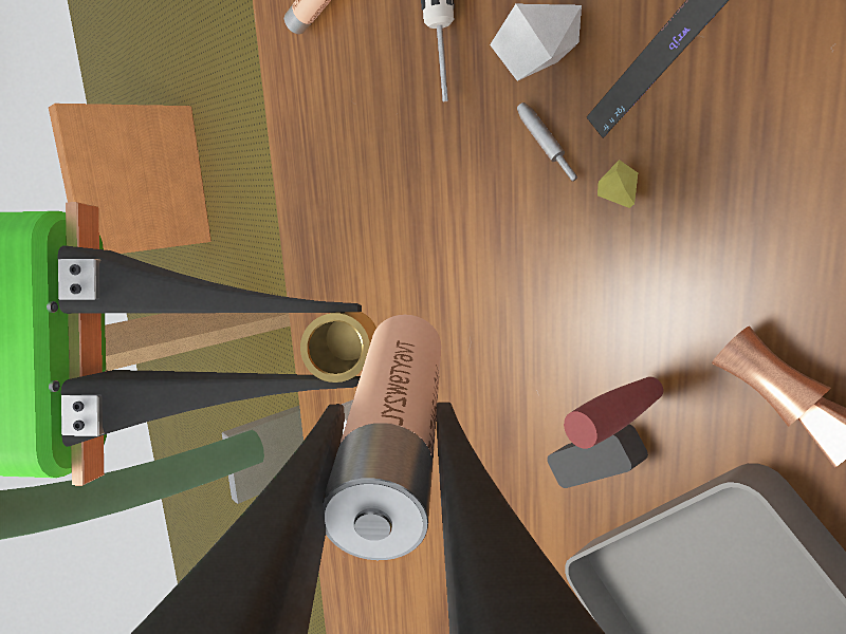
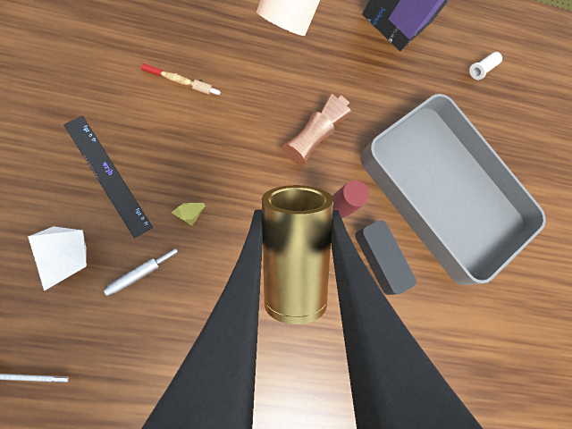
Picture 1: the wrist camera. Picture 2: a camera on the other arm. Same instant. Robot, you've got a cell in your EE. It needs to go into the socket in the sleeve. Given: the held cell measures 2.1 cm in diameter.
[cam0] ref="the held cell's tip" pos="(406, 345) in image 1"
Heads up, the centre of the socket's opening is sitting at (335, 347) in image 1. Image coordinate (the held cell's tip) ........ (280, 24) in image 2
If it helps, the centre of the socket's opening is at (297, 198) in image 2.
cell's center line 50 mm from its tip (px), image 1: (386, 453)
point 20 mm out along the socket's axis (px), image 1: (327, 353)
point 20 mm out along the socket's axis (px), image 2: (298, 149)
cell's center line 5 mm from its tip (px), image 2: (285, 11)
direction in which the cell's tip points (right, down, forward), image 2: [-0.40, 0.79, 0.47]
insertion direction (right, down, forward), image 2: [0.00, 0.90, 0.44]
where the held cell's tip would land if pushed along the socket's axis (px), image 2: (280, 172)
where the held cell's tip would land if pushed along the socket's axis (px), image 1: (408, 331)
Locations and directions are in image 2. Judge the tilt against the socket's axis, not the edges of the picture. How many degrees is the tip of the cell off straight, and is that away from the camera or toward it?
4°, away from the camera
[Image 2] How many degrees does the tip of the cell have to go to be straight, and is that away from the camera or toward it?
4°, toward the camera
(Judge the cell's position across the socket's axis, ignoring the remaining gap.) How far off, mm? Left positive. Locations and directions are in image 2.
7.2 mm
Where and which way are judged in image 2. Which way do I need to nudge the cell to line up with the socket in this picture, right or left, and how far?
Right, 7.2 mm
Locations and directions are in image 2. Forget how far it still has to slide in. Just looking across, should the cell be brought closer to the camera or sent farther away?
closer
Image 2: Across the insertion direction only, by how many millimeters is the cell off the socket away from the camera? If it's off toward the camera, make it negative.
+30.1 mm
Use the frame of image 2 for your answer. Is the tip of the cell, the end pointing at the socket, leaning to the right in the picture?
No
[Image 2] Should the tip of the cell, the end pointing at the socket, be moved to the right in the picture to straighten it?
Yes
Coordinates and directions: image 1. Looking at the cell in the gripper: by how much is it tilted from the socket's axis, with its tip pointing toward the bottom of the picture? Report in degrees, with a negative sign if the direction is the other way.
-23
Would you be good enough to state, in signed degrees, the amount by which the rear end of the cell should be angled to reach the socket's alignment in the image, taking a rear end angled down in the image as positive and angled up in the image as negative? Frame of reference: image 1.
-23°
